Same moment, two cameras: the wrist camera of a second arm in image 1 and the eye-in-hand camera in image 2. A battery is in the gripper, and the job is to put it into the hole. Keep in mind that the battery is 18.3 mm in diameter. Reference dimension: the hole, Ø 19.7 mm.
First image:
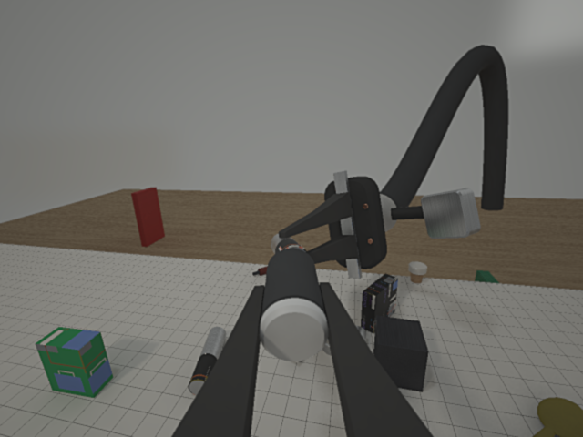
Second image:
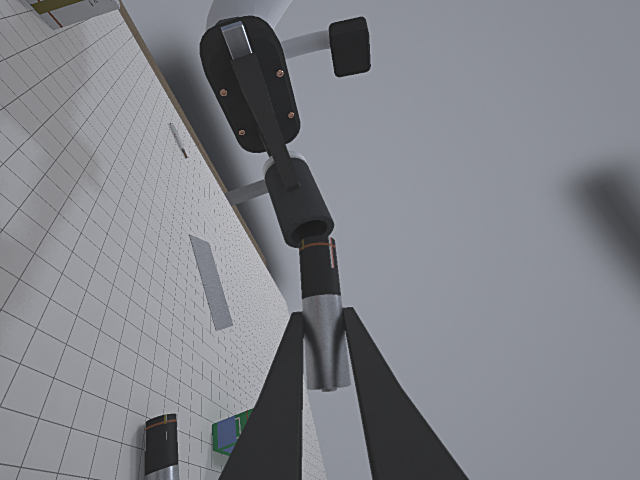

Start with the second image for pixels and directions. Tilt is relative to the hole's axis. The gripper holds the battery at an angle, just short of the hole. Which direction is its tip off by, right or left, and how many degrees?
Right, 15.6 degrees
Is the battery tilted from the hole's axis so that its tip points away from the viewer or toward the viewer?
toward
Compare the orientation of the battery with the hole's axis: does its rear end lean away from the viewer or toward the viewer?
away
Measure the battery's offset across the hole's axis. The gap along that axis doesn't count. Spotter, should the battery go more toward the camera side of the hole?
No
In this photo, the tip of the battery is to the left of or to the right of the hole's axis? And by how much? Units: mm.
right, 2 mm
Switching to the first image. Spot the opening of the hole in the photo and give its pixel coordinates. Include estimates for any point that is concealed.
(291, 269)
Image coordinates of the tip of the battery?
(294, 260)
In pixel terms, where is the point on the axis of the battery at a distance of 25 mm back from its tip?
(288, 252)
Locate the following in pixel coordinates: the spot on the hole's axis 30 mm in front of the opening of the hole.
(290, 247)
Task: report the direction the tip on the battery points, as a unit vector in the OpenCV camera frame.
[0.16, 0.03, -0.99]
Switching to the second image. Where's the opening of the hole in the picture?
(309, 233)
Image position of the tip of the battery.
(316, 242)
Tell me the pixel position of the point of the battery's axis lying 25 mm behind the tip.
(321, 291)
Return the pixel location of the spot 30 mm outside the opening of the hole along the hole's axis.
(329, 283)
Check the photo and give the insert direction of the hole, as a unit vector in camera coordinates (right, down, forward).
[-0.33, -0.78, 0.53]
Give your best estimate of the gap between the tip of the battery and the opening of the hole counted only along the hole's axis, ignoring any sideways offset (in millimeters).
8 mm
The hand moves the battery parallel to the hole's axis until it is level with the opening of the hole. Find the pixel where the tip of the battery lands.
(311, 229)
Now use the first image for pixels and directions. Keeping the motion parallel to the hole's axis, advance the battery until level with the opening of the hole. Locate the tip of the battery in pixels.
(295, 267)
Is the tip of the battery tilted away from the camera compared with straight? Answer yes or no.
no
